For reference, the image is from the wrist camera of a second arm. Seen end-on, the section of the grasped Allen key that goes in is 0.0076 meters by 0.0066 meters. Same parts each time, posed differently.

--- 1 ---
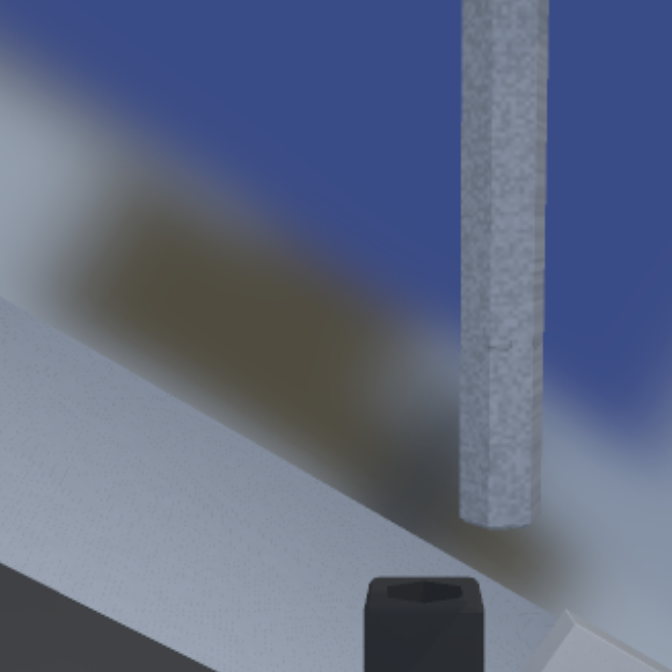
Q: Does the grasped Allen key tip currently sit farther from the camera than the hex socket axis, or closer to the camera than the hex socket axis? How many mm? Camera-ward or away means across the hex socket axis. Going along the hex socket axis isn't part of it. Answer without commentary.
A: 6.1 mm closer
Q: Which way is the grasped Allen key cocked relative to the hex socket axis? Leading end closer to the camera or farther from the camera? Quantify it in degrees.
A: 6° farther
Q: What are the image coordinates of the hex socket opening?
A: (424, 591)
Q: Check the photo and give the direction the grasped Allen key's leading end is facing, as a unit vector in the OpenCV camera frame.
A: [0.00, 0.99, 0.14]

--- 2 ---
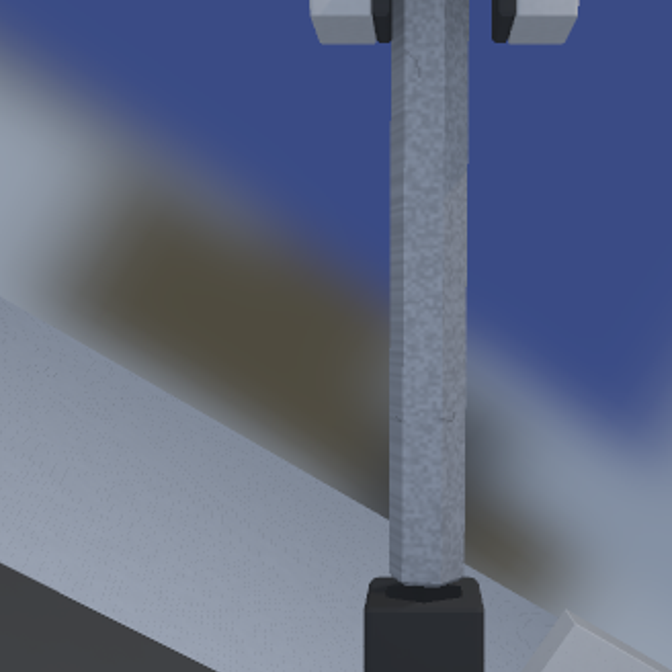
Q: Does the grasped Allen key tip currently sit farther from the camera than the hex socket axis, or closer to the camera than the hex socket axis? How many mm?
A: 1.8 mm farther
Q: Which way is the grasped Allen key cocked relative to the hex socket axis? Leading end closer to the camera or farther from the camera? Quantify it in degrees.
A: 1° farther
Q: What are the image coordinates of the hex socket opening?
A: (424, 591)
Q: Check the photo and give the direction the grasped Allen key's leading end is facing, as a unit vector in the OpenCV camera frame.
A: [-0.01, 1.00, 0.05]

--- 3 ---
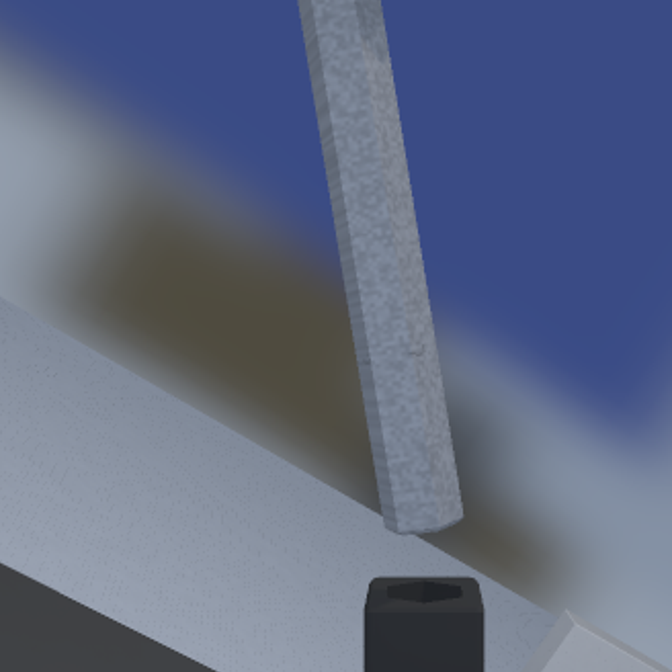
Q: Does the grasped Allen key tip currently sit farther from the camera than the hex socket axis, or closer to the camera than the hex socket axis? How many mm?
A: 4.1 mm closer
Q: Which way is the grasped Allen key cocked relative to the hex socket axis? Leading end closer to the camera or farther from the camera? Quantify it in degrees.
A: 0°
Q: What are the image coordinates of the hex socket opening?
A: (424, 591)
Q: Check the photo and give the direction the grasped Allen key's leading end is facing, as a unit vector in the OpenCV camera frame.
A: [0.16, 0.99, 0.04]

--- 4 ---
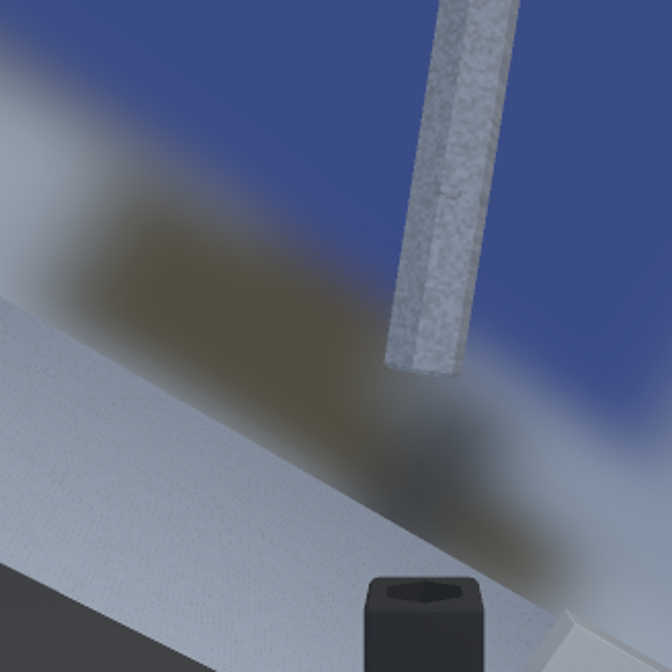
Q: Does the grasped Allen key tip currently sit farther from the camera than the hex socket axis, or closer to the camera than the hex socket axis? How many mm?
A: 3.6 mm closer
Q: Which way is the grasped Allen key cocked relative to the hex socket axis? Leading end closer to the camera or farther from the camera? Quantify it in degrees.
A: 0°
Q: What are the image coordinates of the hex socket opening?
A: (424, 591)
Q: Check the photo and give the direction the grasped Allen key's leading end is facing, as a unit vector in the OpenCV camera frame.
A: [-0.15, 0.99, 0.04]

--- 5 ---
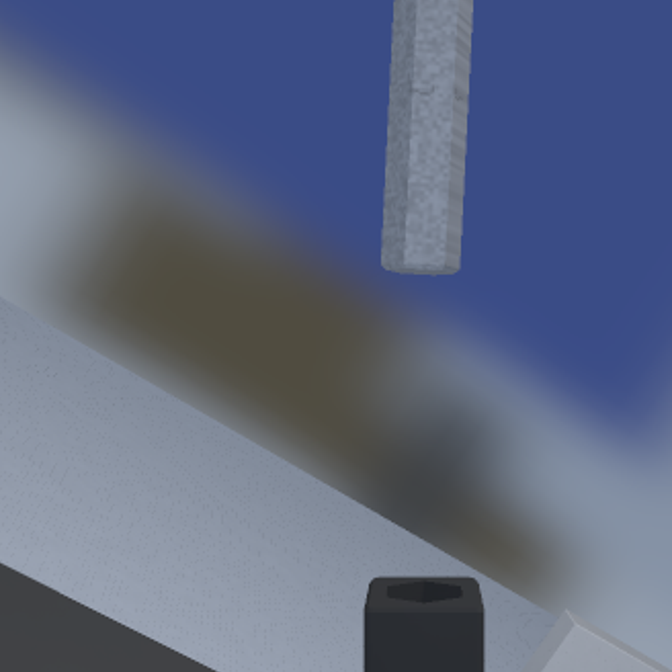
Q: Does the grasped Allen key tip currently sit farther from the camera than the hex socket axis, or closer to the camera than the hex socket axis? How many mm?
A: 1.3 mm closer
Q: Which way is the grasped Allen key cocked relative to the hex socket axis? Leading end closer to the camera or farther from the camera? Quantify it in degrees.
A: 2° closer
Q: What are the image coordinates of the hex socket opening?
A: (424, 591)
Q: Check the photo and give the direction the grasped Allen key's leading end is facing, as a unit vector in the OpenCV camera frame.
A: [-0.05, 1.00, 0.01]

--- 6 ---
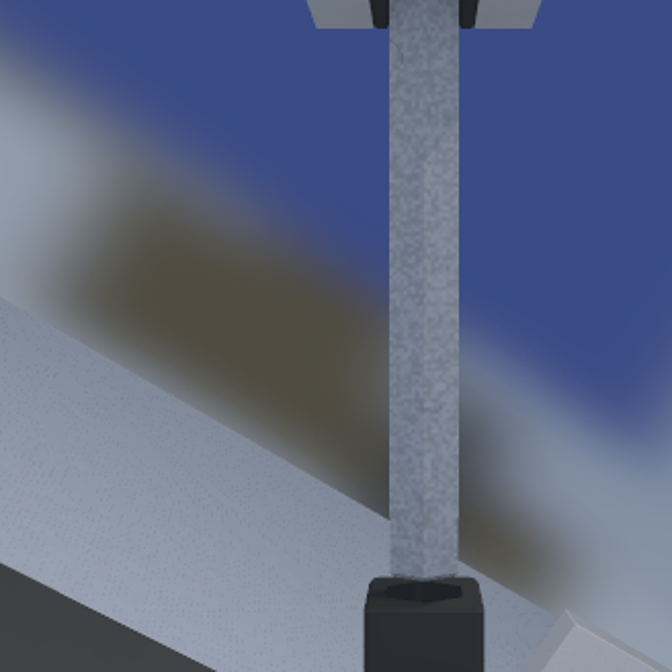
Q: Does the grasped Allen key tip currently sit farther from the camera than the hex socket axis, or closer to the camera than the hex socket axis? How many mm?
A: 0.0 mm
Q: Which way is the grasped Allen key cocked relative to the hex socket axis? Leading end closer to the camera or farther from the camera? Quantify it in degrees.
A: 0°
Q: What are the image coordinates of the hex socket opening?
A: (424, 591)
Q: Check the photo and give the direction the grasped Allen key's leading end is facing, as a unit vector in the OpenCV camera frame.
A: [0.00, 1.00, 0.04]

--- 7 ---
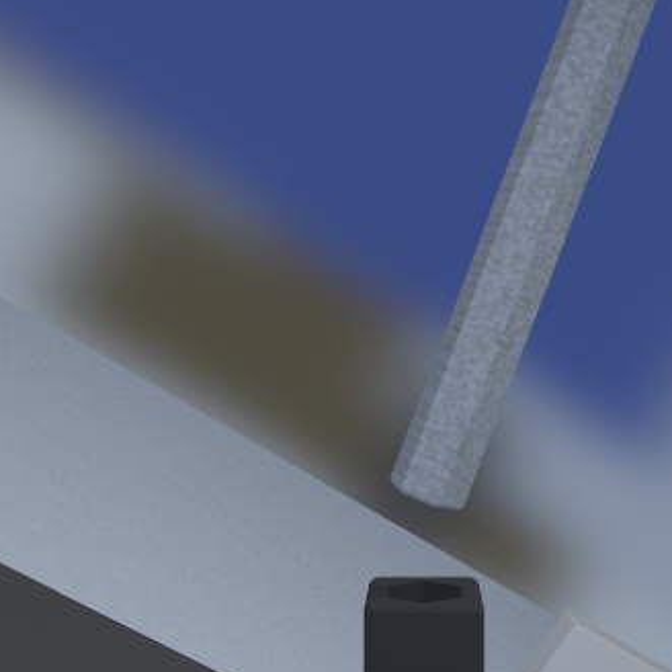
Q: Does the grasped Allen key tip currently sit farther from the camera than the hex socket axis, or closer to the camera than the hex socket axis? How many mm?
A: 2.3 mm closer
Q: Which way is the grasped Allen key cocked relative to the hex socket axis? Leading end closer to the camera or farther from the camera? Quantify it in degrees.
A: 0°
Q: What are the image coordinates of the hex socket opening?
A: (424, 591)
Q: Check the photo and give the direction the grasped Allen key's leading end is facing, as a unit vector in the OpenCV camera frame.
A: [-0.35, 0.94, 0.03]

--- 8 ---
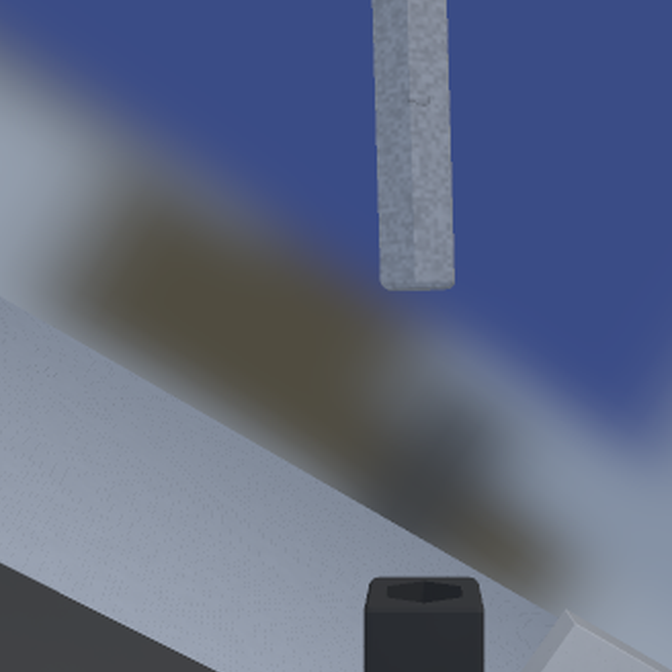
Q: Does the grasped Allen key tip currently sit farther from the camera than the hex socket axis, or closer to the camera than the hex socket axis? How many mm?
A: 5.0 mm closer
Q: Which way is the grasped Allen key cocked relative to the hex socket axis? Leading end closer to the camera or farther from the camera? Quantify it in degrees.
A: 1° closer
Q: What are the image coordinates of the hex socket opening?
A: (424, 591)
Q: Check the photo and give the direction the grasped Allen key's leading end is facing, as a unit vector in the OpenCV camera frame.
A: [0.03, 1.00, 0.02]
